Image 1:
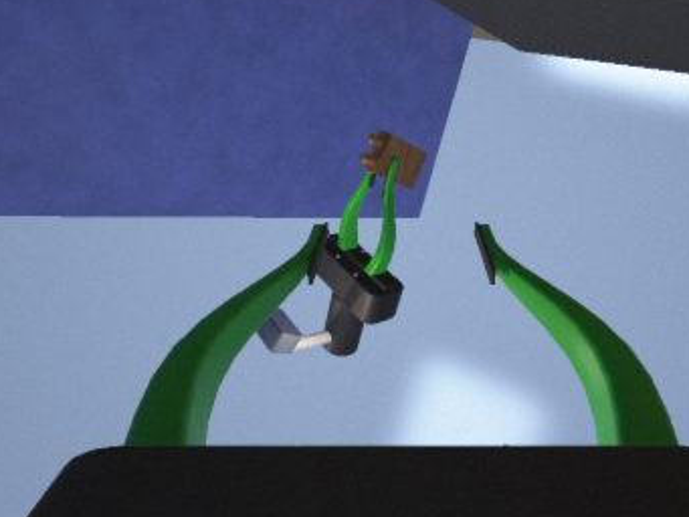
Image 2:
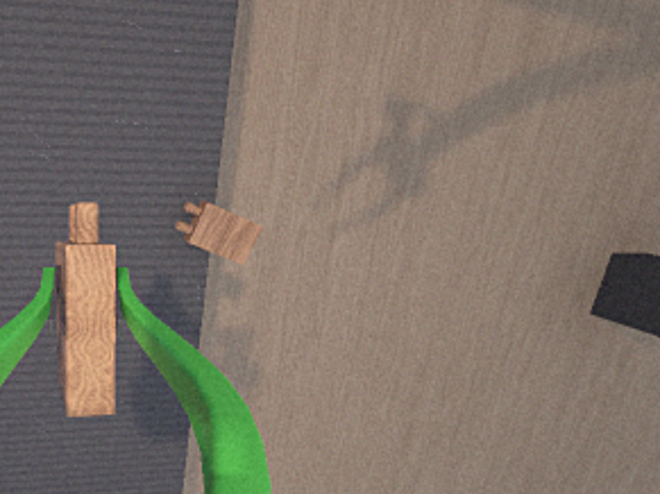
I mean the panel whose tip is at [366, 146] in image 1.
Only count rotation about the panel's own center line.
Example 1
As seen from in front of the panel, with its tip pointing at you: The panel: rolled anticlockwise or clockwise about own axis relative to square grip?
Anticlockwise

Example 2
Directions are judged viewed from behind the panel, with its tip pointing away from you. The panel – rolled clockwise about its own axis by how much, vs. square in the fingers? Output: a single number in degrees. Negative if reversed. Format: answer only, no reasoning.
8

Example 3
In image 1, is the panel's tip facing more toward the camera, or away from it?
Toward
